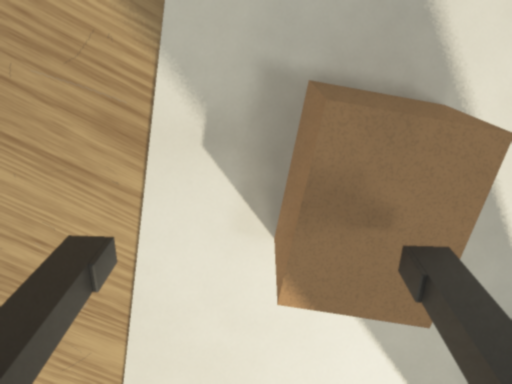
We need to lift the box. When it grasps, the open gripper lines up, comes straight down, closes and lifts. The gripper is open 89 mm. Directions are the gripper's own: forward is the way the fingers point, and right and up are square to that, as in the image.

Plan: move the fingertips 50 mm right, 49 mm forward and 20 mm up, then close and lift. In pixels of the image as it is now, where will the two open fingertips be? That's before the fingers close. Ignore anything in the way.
(273, 148) and (491, 154)

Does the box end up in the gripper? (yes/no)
yes
